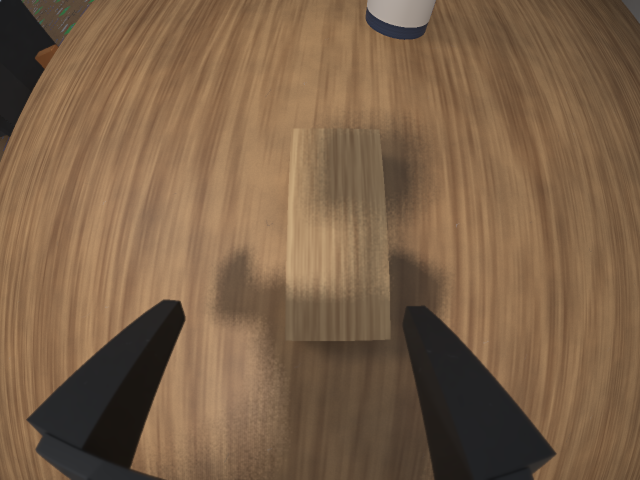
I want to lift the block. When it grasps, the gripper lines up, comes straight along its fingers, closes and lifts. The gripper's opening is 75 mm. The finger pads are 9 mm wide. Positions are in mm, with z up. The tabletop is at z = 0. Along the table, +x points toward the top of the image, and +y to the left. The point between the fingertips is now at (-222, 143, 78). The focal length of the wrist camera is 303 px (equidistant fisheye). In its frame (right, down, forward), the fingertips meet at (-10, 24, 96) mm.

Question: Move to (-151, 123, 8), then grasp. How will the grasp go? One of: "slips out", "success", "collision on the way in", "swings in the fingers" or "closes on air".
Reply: success

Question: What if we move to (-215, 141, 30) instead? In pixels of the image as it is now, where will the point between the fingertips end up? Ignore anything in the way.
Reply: (304, 299)

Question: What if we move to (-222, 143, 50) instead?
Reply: (296, 314)

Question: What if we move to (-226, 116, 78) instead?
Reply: (374, 326)

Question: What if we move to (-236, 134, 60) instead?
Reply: (318, 350)
